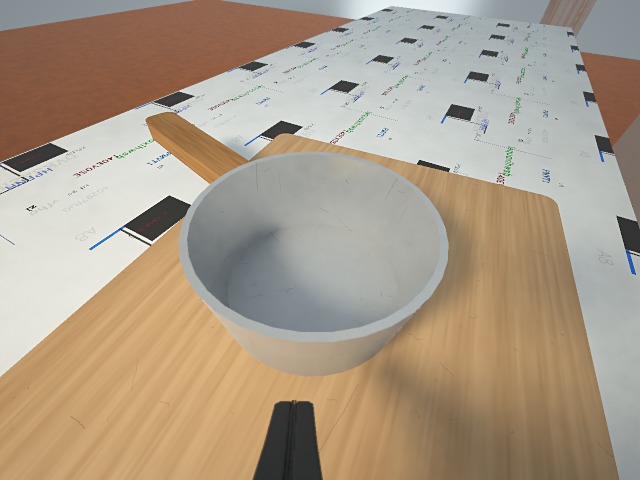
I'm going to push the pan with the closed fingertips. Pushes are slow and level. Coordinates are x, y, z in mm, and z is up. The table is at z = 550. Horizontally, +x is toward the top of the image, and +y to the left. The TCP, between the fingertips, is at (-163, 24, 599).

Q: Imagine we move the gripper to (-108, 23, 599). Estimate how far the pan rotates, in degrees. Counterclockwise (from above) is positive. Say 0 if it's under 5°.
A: 0

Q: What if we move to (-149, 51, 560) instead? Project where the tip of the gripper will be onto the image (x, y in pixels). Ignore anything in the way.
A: (236, 393)

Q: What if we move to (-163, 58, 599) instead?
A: (180, 406)

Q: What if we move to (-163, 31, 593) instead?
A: (272, 412)
